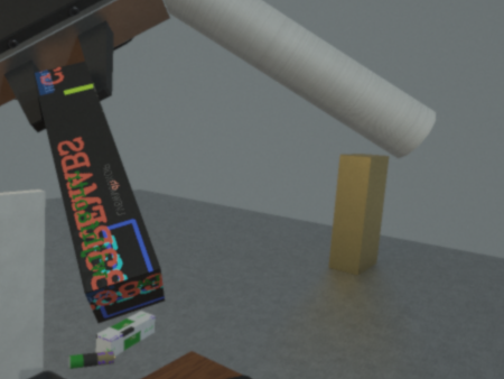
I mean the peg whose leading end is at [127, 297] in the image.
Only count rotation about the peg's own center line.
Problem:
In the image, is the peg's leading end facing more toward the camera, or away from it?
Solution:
toward
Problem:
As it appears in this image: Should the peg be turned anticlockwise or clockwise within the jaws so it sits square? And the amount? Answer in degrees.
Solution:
17.9° anticlockwise
